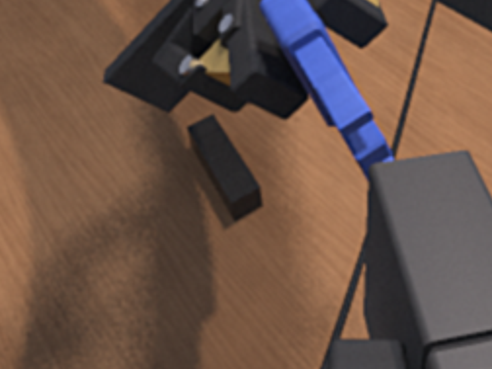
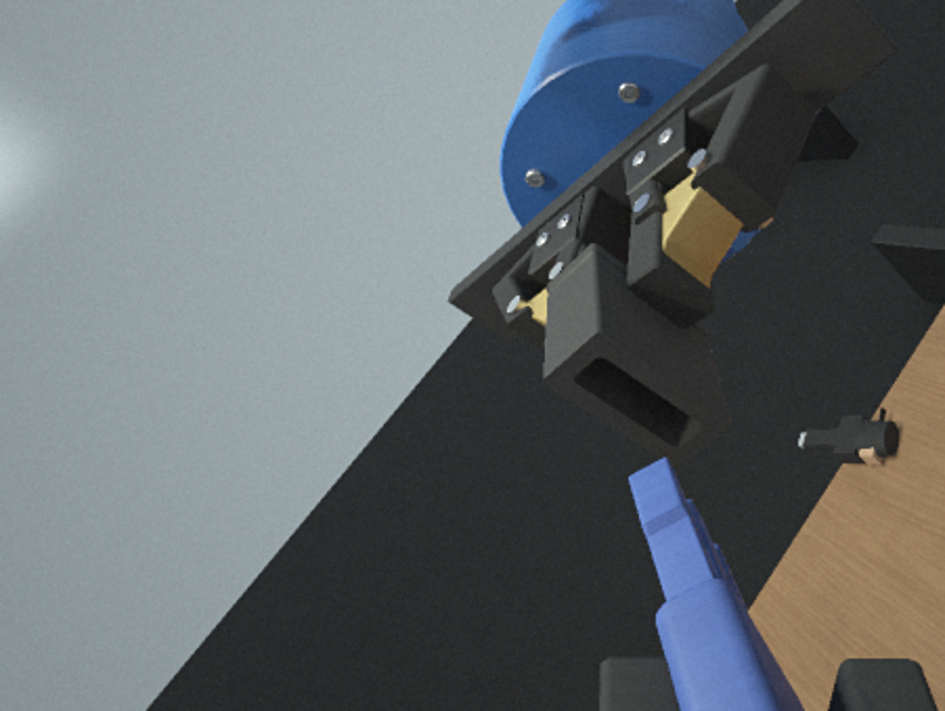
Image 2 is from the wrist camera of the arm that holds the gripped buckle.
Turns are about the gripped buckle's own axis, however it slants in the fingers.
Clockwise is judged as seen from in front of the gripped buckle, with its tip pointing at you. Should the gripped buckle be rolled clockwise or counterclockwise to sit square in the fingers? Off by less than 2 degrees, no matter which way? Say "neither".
counterclockwise
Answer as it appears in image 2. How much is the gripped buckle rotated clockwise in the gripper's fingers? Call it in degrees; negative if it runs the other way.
-26
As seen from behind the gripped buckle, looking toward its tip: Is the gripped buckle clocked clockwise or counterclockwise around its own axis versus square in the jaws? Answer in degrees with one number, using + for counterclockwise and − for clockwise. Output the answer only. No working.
26
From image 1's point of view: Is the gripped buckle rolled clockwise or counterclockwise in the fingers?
clockwise
